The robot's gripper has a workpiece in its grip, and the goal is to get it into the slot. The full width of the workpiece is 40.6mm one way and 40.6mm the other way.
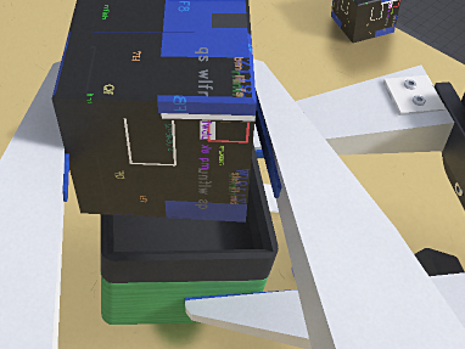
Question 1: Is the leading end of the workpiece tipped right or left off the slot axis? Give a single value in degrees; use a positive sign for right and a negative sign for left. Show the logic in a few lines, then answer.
Leading end at [166, 151]
30 mm back along its center line: [161, 76]
If it were straight, that would be at [174, 74]
The difference has a component of 12.9 px left
At about 4.19 px/mm, that's 12.9 / 4.19 = 3.1 mm
Its tail end leans asin(3.1 / 30) = 6° that way, so its leading end points right
=> 6
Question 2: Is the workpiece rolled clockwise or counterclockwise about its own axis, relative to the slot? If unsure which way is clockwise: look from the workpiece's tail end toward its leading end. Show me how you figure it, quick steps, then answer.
Across its leading end, its midline runs from [95, 148] to [238, 153]
Matched to the slot, that would run from [95, 156] to [237, 145]
So it's rolled about 8° clockwise
=> clockwise
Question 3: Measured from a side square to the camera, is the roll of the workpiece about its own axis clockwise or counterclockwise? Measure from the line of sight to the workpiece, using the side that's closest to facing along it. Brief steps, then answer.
Across its leading end, its midline runs from [95, 148] to [238, 153]
Square to the camera, that would run from [95, 154] to [238, 147]
So it's rolled about 6° clockwise
=> clockwise
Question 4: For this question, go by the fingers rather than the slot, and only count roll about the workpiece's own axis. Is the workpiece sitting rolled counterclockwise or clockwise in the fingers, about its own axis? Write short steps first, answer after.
Across its leading end, its midline runs from [95, 148] to [238, 153]
Square in the fingers, that would run from [95, 156] to [237, 145]
So it's rolled about 8° clockwise
=> clockwise
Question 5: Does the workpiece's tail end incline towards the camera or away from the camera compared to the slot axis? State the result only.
towards
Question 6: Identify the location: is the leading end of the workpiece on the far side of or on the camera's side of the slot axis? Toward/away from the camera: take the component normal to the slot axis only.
camera's side
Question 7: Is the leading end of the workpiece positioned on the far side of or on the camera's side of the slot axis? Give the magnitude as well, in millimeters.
camera's side, 9.4 mm
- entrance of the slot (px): [181, 181]
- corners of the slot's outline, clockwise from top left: [111, 127], [238, 126], [264, 245], [113, 248]
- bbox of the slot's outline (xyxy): [111, 126, 264, 248]
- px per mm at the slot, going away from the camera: 2.7
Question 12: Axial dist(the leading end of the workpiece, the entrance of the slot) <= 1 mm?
no
